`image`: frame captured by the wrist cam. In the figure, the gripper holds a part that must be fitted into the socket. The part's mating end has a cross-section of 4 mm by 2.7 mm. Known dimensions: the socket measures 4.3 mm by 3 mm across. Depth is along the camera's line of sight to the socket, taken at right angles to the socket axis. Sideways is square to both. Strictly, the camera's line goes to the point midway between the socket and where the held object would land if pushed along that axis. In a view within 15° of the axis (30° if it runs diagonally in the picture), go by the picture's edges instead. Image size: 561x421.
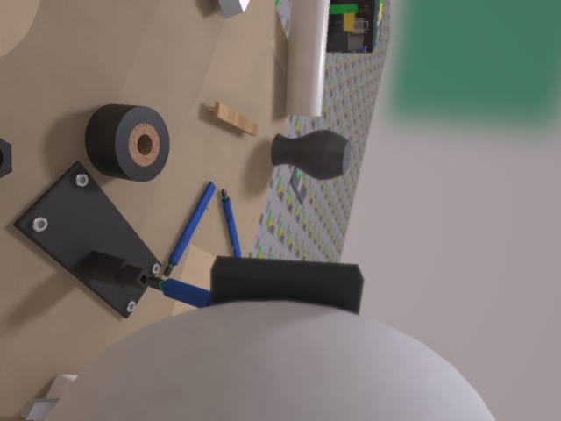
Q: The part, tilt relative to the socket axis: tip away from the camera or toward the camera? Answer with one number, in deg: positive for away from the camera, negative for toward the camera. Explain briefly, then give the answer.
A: Tip at [149, 280]
20 mm back along its center line: [192, 295]
If it were straight, that would be at [194, 293]
The difference has a component of 0.9 px toward the camera
At about 1.46 px/mm, that's 0.9 / 1.46 = 0.6 mm
Its back end leans asin(0.6 / 20) = 2° that way, so its tip points away from the camera
So: 2
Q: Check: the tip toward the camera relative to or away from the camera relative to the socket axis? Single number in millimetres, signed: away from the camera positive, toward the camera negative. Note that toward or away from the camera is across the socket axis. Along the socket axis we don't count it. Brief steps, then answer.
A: Tip at [149, 280], socket at [144, 279]
Gap along the axis ≈ 18.1 mm
Pushed straight in, it lands at [113, 270]
Its miss has a component of 32.2 px toward the camera
Scale that way ≈ 1.65 px/mm
Offset = 32.2 / 1.65 = 19.5 mm
So: -19.5
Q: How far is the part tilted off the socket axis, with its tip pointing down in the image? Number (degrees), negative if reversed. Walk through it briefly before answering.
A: Tip at [149, 280]
20 mm back along its center line: [192, 295]
If it were straight, that would be at [194, 293]
The difference has a component of 2.1 px down in the image
At about 2.96 px/mm, that's 2.1 / 2.96 = 0.7 mm
Its back end leans asin(0.7 / 20) = 2° that way, so its tip points up in the image
So: -2
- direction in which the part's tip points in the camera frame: [-0.90, -0.18, 0.39]
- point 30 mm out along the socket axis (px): [201, 296]
